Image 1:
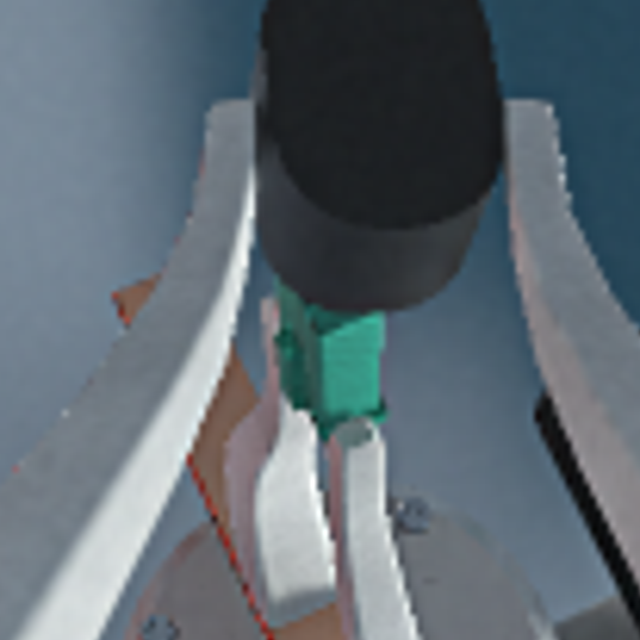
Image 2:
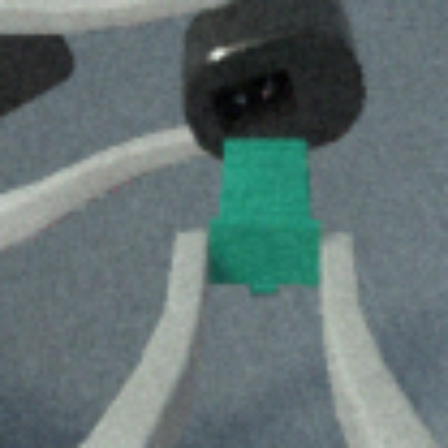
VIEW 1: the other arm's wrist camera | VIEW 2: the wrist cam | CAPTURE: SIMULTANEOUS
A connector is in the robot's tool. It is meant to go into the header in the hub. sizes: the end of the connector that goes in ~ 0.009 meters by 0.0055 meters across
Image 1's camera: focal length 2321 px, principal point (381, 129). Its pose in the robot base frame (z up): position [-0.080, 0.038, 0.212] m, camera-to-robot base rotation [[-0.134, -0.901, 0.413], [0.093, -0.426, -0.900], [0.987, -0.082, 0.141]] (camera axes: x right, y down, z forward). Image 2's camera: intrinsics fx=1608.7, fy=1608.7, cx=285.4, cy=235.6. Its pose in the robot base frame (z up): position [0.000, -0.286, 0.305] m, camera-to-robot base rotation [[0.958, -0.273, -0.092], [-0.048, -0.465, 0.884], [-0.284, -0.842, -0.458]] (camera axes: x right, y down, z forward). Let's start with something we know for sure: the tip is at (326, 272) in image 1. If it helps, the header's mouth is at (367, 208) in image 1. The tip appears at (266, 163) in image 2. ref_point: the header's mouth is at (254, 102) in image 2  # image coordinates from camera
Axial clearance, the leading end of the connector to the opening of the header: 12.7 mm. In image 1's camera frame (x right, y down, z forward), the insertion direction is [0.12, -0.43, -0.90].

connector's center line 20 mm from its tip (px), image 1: (330, 361)
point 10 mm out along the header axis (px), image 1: (352, 261)
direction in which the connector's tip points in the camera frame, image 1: [0.00, -0.43, -0.90]
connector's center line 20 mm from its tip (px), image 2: (265, 235)
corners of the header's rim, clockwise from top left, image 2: (207, 90), (286, 67), (300, 113), (222, 135)
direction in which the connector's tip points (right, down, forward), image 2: [-0.01, -0.39, 0.92]
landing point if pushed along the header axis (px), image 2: (261, 114)
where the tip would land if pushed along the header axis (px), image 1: (343, 206)

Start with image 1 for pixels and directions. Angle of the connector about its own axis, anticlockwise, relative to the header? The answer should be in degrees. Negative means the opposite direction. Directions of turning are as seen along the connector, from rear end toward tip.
-17

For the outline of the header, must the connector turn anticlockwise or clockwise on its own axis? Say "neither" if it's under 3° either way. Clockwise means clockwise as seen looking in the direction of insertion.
anticlockwise

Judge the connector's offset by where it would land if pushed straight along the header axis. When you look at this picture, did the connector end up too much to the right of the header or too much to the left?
left

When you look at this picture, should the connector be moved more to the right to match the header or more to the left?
right

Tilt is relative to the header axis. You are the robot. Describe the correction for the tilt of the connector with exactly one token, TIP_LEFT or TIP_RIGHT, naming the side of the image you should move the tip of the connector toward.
TIP_RIGHT

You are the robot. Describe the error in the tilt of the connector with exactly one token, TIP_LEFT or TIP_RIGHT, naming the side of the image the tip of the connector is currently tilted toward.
TIP_LEFT
